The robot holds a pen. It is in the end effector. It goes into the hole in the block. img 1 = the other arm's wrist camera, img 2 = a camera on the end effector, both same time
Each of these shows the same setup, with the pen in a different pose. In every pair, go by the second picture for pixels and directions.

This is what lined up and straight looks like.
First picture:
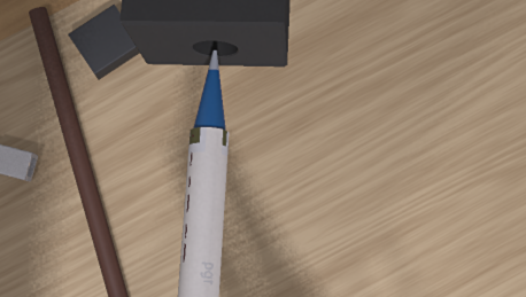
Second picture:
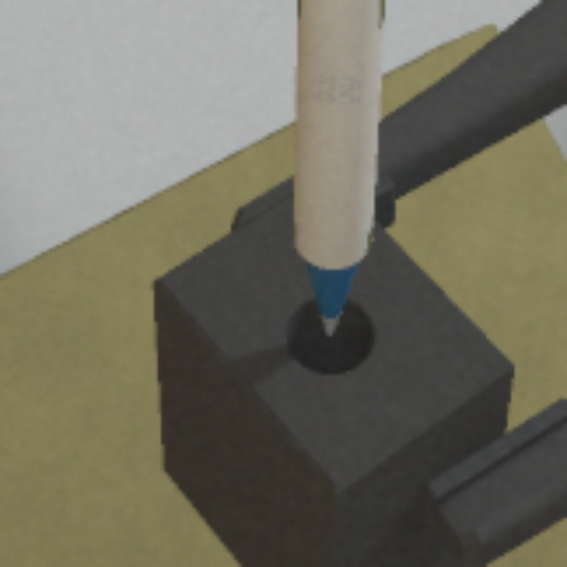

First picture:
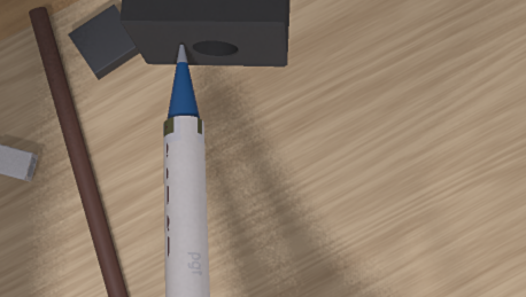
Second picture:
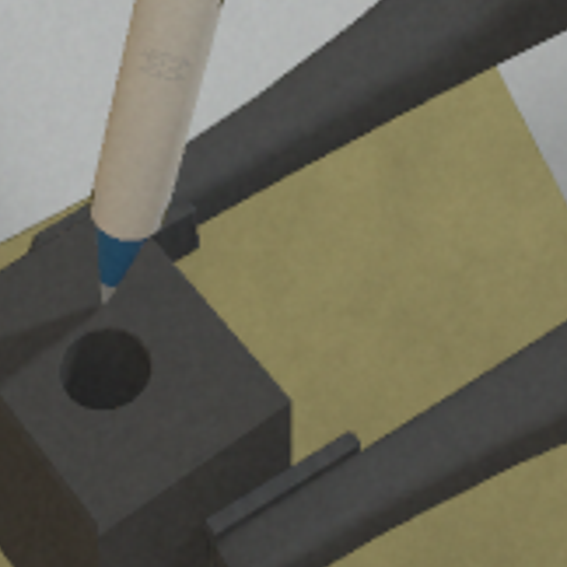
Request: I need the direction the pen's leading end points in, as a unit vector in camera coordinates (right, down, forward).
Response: [-0.19, 0.71, 0.68]
